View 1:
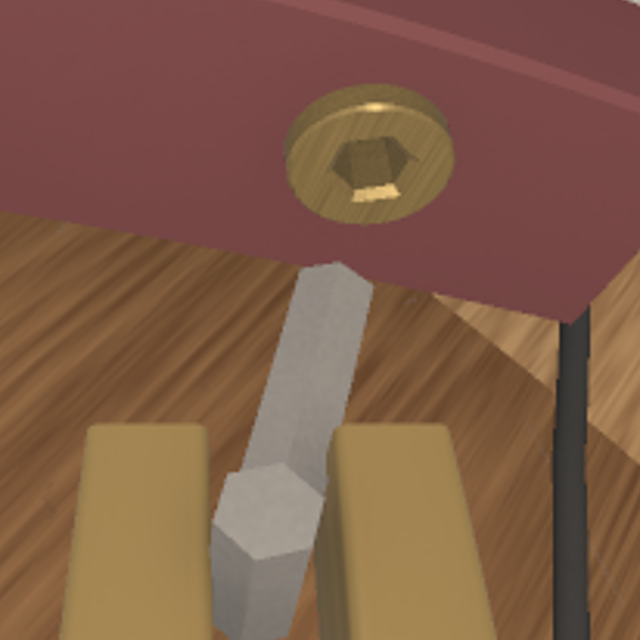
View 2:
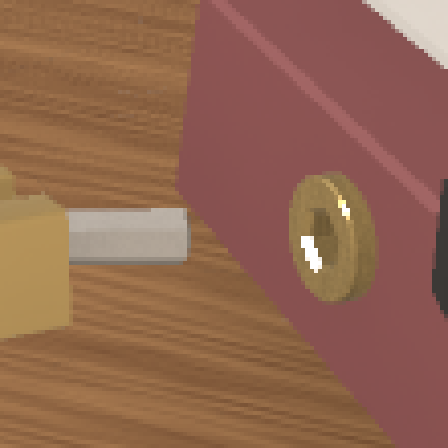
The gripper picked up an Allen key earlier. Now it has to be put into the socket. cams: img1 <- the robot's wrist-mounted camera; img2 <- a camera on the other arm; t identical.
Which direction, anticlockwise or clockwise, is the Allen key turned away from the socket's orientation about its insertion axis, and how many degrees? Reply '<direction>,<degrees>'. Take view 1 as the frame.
anticlockwise,15

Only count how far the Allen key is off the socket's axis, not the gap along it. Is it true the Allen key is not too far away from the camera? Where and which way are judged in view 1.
Yes

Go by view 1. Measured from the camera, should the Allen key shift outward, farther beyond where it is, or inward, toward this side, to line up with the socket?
Outward

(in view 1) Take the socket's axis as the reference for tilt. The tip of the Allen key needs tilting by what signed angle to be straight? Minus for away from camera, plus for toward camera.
+7°

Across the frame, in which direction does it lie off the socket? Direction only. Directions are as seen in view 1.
left

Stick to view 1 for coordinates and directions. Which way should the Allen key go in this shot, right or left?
It should go right.

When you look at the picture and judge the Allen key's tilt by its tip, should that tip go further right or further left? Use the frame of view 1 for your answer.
The tip should go further left.

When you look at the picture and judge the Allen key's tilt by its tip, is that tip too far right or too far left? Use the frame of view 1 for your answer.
The tip is too far right.
